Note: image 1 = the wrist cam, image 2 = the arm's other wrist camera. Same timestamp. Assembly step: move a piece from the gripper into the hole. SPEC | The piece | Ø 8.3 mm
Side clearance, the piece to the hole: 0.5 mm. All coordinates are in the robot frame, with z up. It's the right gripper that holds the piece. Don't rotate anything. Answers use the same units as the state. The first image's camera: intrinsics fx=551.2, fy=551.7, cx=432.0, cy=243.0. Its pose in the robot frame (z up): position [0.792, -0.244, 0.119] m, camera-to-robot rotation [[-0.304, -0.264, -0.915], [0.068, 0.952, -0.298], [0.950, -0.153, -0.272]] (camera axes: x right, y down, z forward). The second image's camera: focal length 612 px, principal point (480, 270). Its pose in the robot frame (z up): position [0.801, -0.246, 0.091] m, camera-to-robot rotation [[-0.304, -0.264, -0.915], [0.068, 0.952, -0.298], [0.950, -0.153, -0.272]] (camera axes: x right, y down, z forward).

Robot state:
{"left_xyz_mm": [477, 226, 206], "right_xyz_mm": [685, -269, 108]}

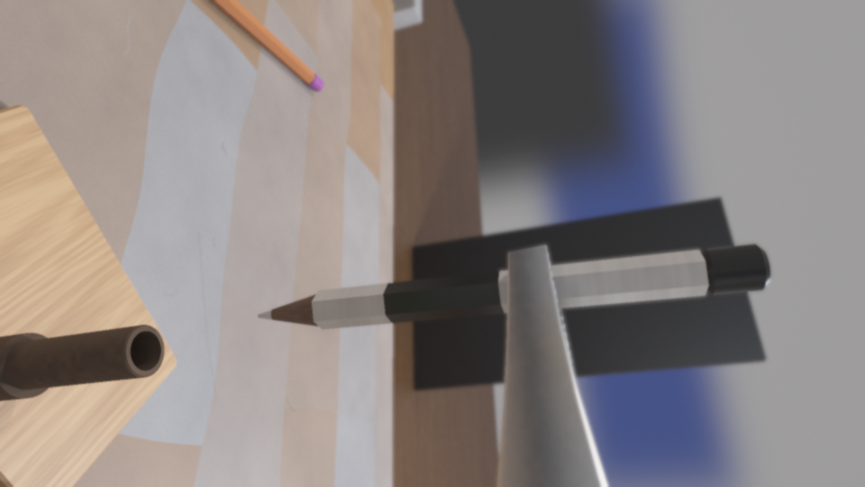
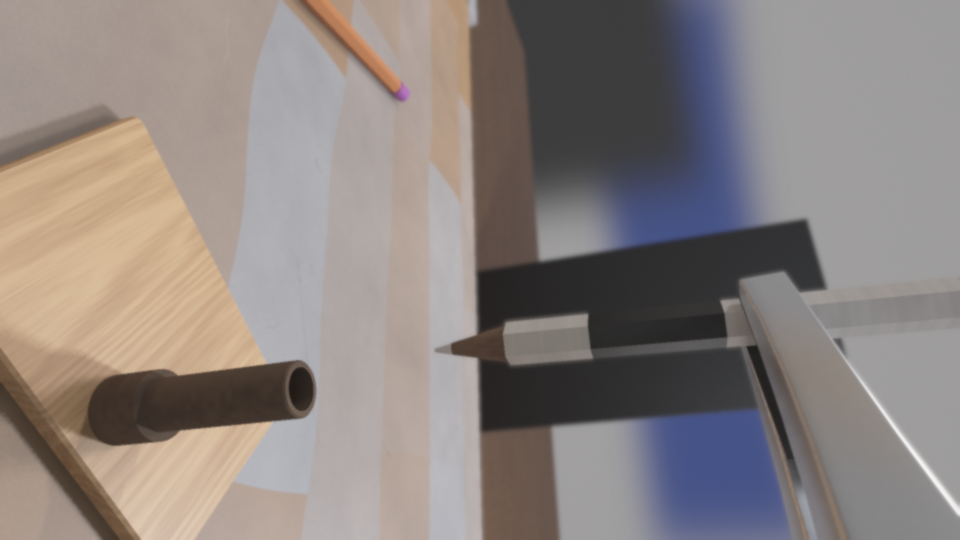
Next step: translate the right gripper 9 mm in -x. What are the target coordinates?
[676, -269, 108]
